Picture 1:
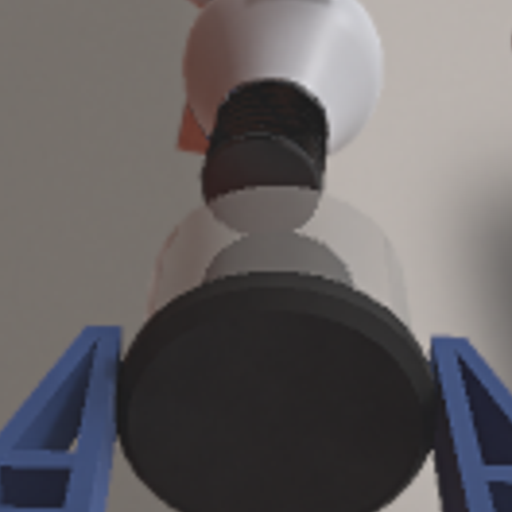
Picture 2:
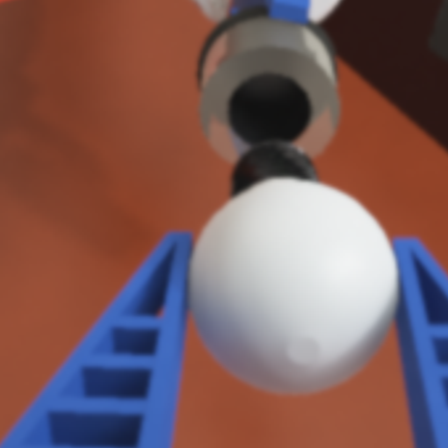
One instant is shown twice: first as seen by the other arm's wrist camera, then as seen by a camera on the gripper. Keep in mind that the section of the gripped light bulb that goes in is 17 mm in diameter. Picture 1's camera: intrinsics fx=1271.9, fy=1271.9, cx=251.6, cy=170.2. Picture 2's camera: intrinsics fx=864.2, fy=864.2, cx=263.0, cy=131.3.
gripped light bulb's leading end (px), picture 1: [260, 189]
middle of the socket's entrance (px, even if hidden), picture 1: [277, 296]
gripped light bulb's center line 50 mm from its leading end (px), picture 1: [289, 33]
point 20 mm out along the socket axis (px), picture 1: [279, 210]
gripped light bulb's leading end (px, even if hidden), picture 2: [273, 178]
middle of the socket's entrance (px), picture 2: [269, 112]
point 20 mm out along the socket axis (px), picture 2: [272, 156]
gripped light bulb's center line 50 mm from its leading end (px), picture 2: [301, 339]
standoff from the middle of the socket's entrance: 24.1 mm
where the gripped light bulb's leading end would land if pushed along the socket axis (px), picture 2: [269, 123]
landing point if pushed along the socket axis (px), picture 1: [255, 291]
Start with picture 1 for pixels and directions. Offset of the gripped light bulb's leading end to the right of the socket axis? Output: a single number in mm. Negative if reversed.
-2.6
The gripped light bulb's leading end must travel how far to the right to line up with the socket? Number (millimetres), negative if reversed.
2.6
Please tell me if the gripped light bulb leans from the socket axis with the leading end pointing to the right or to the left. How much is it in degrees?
left, 4 degrees
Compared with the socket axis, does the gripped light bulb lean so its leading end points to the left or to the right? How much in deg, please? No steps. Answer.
left, 4 degrees
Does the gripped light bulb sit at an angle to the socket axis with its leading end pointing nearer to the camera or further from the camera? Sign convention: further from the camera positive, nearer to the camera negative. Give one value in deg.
2
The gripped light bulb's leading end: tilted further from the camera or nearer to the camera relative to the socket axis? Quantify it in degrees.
further, 2 degrees
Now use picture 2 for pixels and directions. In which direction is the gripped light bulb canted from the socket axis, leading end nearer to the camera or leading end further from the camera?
further
